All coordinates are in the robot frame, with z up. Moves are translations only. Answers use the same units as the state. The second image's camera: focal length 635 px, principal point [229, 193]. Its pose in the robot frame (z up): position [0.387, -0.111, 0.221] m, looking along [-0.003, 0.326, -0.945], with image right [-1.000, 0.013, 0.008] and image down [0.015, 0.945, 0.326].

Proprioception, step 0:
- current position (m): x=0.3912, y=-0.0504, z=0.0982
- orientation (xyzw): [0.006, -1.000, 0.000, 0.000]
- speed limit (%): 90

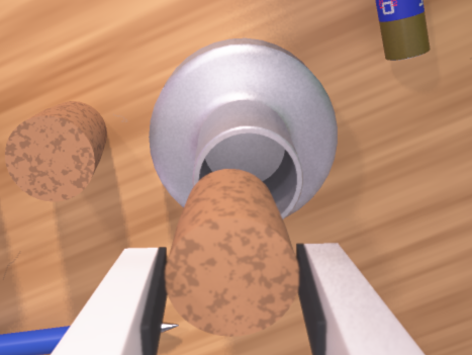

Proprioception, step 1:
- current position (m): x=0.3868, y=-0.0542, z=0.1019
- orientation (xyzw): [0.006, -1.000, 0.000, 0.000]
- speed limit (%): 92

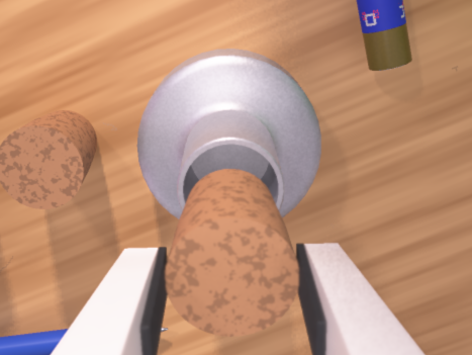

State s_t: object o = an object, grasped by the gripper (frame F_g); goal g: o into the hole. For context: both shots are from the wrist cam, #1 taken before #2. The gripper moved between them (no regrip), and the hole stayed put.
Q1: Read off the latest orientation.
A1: [0.006, -1.000, 0.000, 0.000]
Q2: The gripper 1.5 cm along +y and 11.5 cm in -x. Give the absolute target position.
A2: x=0.2718, y=-0.0392, z=0.1019
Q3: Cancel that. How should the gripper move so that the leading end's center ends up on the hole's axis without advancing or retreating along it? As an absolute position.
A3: x=0.3865, y=-0.0554, z=0.1019
